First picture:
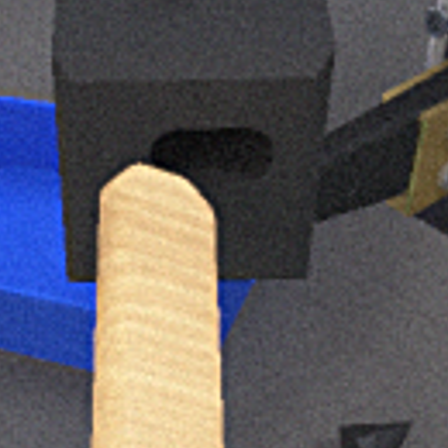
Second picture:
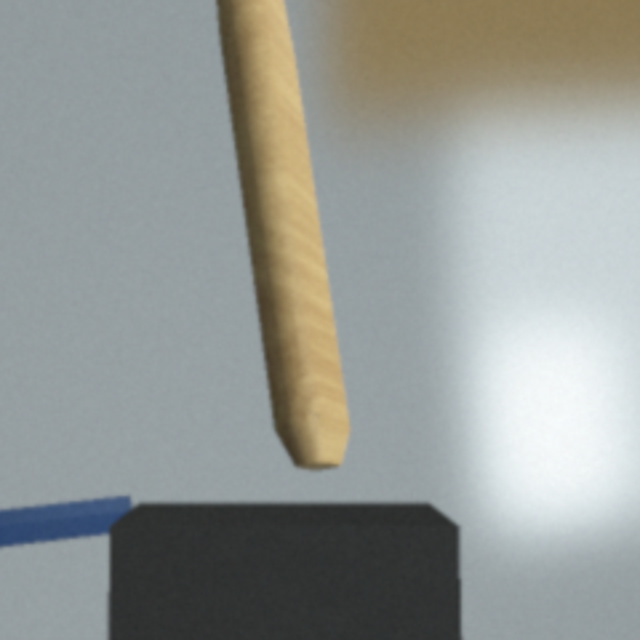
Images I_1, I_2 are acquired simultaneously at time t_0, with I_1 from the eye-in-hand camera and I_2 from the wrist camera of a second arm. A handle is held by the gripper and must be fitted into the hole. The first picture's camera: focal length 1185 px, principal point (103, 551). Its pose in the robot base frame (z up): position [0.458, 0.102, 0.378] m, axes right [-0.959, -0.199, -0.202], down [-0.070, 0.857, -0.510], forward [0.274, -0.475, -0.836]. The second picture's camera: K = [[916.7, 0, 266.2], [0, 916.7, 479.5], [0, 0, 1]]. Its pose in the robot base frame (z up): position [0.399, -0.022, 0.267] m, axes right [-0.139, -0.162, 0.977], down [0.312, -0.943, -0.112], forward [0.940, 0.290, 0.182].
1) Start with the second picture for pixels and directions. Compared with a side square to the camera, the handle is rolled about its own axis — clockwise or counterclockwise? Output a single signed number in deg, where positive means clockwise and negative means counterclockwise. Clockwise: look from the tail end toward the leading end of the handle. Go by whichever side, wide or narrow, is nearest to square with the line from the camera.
20

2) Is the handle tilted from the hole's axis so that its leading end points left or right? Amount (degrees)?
8° right

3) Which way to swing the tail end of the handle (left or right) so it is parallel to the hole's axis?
Right

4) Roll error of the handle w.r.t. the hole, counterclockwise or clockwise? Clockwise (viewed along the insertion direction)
Clockwise

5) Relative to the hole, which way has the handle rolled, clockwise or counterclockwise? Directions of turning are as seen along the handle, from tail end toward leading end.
Clockwise

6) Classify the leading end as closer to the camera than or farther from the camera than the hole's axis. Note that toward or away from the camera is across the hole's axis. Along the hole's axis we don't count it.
Farther

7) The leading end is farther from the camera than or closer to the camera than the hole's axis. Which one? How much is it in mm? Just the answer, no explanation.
6.0 mm farther
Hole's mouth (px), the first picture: (211, 156)
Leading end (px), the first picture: (157, 183)
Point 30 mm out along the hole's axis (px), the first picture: (223, 337)
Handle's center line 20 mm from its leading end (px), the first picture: (158, 323)
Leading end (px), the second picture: (318, 466)
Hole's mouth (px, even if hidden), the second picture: (319, 511)
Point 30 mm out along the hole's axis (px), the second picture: (317, 222)
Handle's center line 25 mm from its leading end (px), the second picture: (286, 243)
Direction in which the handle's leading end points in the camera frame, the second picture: [0.14, 0.98, -0.11]
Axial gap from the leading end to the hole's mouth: 5.3 mm
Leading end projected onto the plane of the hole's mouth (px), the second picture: (319, 515)
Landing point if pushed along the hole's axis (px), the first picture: (157, 155)

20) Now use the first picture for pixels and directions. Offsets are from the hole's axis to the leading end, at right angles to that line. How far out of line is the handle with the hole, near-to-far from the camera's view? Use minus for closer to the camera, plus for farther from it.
-0.6 mm

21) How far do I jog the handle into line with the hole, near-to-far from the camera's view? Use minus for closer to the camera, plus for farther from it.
+0.6 mm
